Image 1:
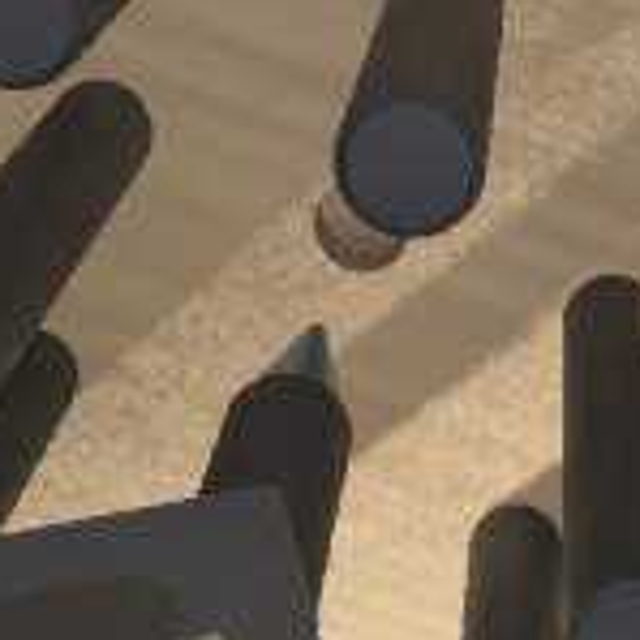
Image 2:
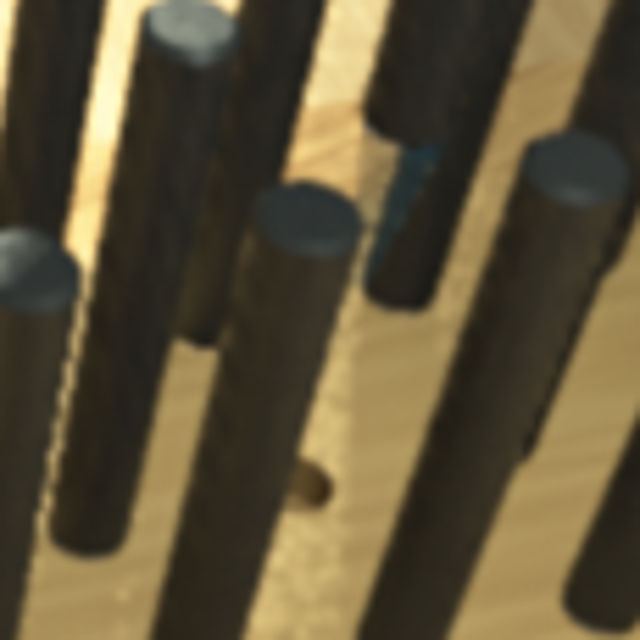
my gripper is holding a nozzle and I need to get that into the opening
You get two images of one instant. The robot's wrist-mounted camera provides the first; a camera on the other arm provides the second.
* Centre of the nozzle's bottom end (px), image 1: (315, 333)
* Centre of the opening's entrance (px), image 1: (362, 225)
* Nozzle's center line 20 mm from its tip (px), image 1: (293, 413)
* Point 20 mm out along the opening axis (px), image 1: (345, 286)
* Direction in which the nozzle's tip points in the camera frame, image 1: [0.03, -0.48, 0.87]
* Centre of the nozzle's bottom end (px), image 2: (358, 285)
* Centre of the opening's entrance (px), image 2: (295, 484)
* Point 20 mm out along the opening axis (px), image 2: (329, 368)
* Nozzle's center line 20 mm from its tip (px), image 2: (398, 149)
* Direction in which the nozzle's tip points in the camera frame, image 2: [-0.08, 0.60, 0.80]
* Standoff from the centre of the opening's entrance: 3.2 cm
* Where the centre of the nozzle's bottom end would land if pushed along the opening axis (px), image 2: (301, 476)
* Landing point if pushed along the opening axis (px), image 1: (346, 230)

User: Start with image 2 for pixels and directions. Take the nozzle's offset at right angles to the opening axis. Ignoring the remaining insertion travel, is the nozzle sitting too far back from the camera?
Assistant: Yes.

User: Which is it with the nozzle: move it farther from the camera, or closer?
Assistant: Move it closer to the camera, 2 mm.
